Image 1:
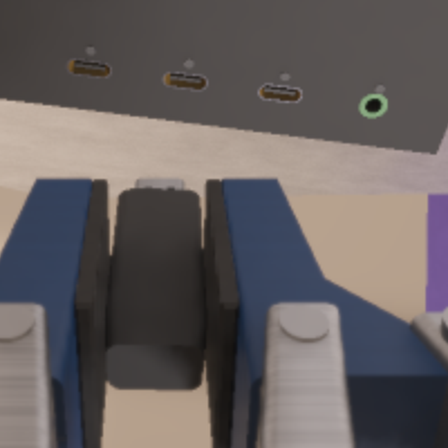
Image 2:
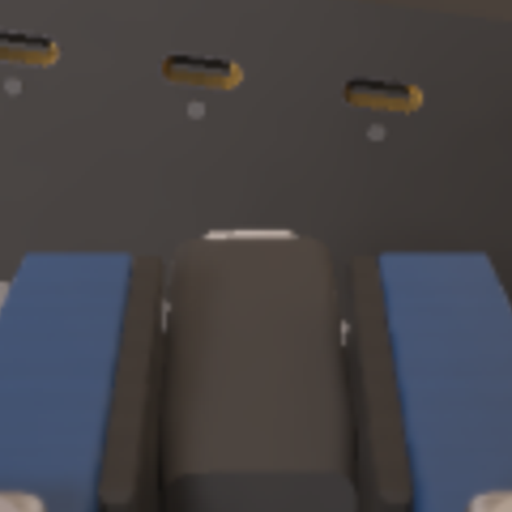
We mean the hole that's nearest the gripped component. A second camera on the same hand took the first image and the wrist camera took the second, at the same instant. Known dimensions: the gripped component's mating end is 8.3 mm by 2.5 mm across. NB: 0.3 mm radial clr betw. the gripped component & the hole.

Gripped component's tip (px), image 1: [159, 183]
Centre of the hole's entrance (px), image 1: [185, 81]
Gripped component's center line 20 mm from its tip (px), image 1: [157, 265]
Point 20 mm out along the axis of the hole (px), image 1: [187, 132]
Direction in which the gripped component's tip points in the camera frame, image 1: [0.02, -0.49, 0.87]
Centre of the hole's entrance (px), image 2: [201, 71]
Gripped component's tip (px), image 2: [250, 243]
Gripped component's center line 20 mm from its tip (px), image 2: [254, 366]
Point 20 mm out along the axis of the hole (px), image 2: [197, 129]
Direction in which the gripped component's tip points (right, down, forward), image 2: [-0.02, -0.37, 0.93]
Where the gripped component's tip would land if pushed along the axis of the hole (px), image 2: [245, 100]
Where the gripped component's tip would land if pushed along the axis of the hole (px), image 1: [162, 67]
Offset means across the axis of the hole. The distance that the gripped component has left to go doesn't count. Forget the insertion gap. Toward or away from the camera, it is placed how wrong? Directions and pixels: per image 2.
Too far away from the camera
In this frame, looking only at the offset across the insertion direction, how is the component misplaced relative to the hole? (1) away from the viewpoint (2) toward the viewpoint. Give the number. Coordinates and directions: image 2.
1
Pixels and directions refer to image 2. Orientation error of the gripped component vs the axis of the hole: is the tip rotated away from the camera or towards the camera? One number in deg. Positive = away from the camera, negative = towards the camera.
-3
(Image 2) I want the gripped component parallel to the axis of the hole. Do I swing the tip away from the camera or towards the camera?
Away
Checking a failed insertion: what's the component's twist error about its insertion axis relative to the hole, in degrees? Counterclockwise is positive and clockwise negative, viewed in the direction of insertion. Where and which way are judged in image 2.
8°
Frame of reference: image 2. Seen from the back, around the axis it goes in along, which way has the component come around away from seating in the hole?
Counterclockwise
